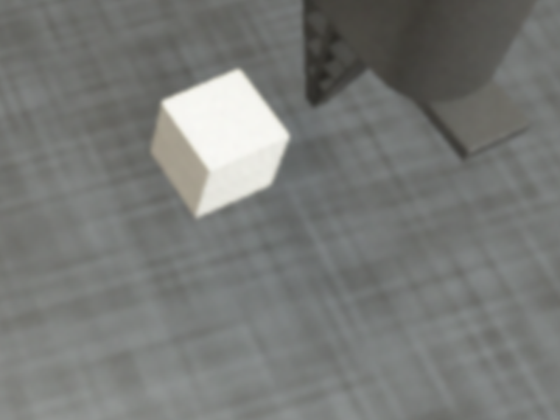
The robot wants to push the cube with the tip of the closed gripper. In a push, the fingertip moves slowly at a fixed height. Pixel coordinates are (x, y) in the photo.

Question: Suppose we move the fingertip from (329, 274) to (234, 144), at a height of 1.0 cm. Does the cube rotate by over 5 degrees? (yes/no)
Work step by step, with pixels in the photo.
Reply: In the photo, it goes mostly up.
The center of mass is at (217, 144). Projected to the push's height, it's at (214, 151).
The push's line passes right of the center of mass.
Pushing up, right of the center of mass, turns it counterclockwise.
Answer: yes
